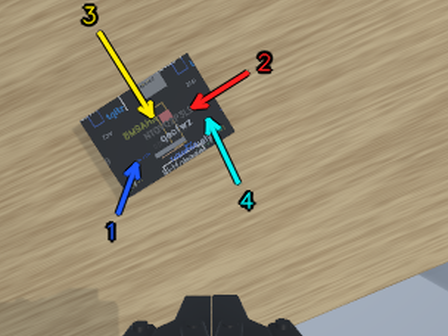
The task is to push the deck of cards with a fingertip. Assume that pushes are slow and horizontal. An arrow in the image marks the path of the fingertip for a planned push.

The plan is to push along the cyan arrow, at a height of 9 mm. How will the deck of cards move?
It slides, and turns counterclockwise by about 30° (seen from above).
